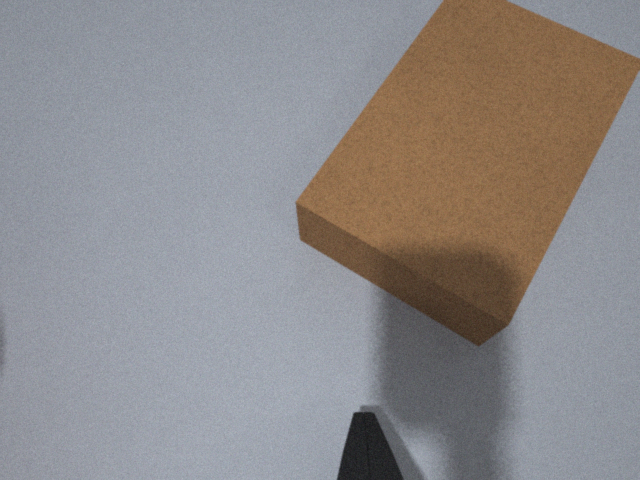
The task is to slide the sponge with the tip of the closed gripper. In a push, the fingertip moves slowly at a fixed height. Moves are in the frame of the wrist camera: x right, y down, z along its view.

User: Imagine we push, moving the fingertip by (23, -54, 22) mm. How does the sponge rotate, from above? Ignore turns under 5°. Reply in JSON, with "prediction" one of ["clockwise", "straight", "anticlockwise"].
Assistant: {"prediction": "straight"}

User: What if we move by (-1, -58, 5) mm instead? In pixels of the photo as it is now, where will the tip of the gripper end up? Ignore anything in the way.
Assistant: (359, 204)

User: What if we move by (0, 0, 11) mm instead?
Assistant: (359, 409)

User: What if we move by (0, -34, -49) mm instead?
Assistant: (386, 327)
